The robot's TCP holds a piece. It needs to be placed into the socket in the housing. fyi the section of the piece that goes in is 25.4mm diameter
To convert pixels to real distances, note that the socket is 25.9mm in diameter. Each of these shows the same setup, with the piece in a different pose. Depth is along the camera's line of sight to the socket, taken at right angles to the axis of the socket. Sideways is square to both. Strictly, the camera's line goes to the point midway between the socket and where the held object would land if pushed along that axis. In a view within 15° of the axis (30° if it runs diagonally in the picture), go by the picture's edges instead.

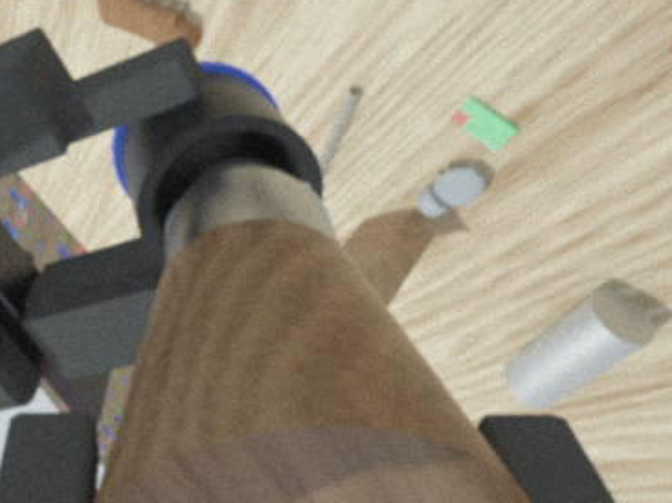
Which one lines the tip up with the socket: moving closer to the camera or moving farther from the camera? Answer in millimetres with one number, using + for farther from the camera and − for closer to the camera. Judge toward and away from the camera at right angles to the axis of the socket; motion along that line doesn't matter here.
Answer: 1.8

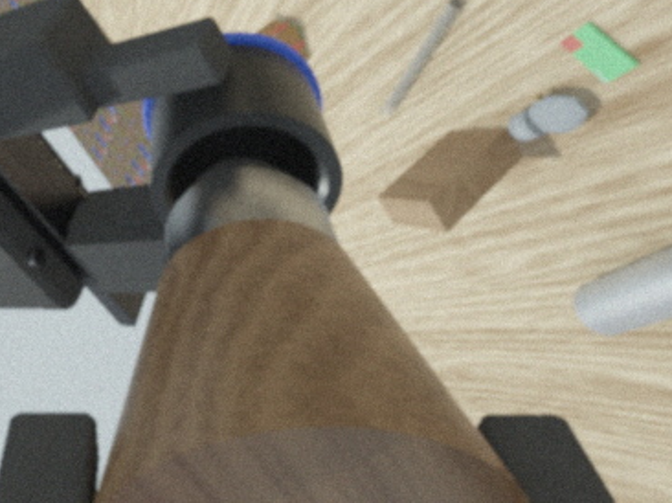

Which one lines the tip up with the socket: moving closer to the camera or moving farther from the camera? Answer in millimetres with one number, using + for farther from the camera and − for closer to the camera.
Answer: 1.6

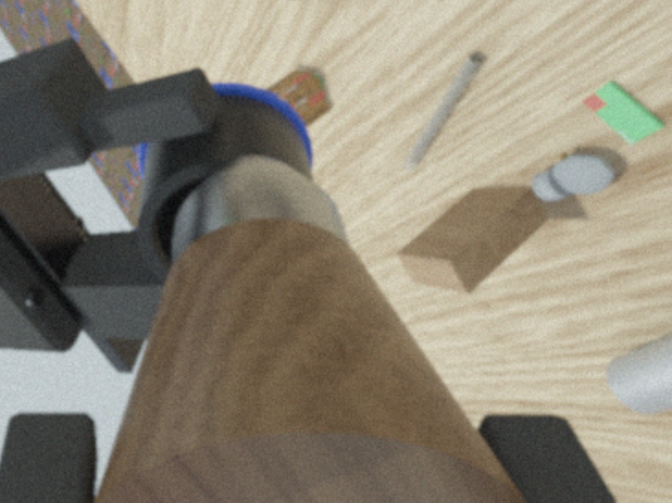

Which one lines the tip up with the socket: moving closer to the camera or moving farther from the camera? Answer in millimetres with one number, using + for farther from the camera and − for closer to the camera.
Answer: 10.1

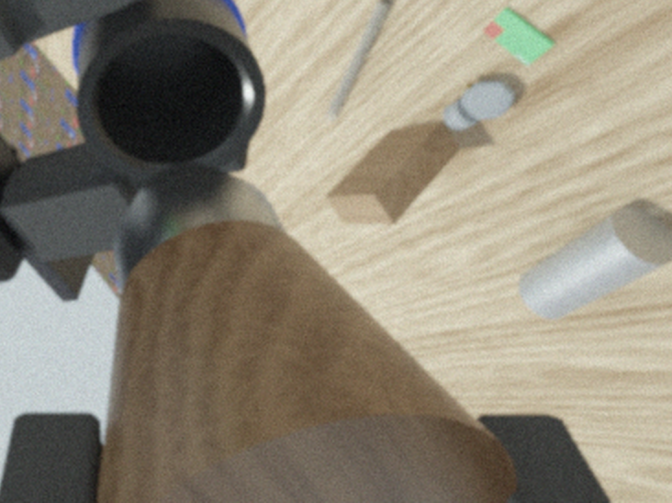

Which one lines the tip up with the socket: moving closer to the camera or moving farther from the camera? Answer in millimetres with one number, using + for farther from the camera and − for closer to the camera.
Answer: -11.8

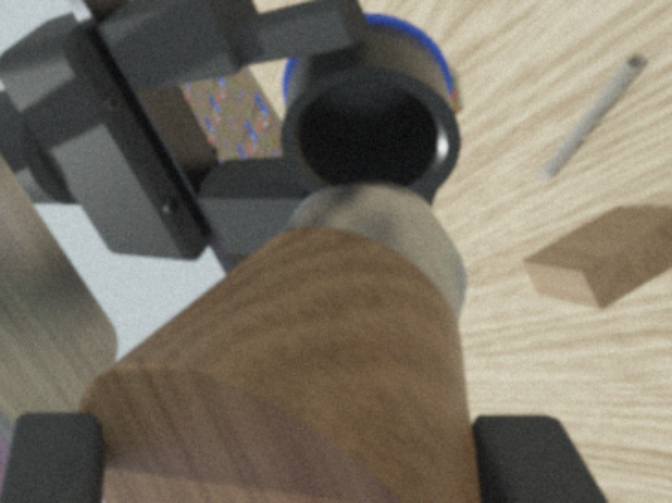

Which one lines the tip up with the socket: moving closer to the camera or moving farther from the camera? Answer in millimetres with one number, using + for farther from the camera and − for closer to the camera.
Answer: 0.9

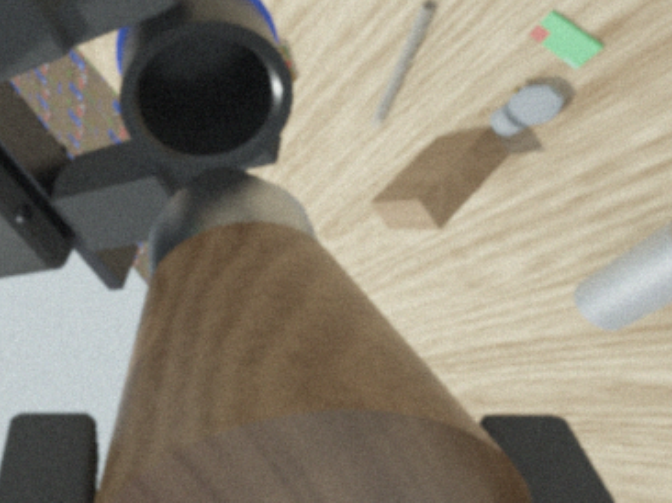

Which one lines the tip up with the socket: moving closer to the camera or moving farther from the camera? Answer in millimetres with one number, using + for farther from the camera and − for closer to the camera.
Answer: -9.4

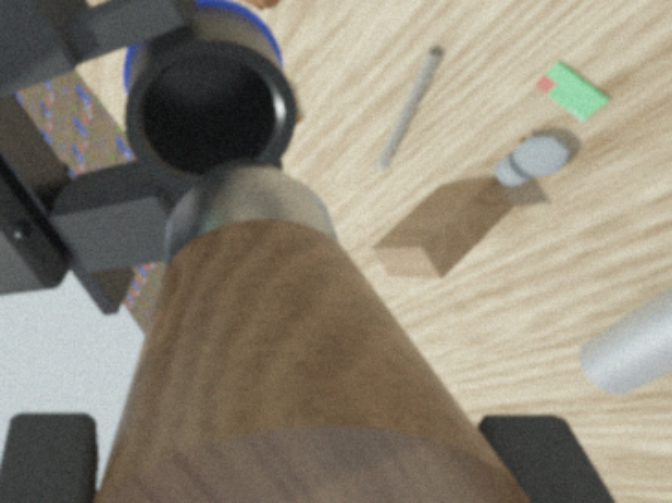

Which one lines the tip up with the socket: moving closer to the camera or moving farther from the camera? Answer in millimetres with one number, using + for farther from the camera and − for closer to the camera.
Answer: -5.5

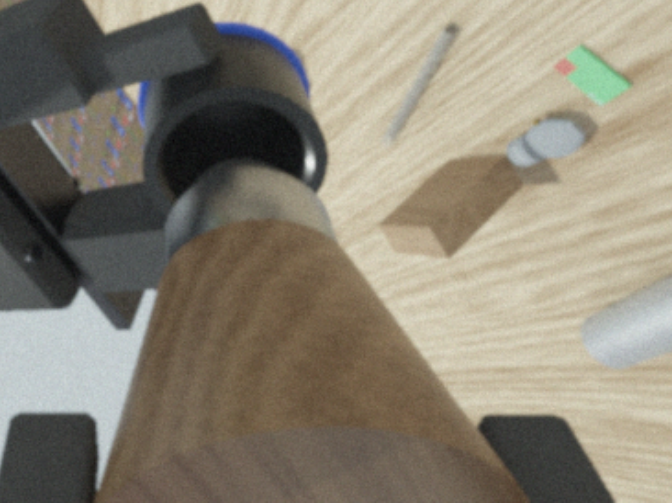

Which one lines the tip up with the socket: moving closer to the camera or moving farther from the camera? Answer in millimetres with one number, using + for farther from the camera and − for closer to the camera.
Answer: 0.0
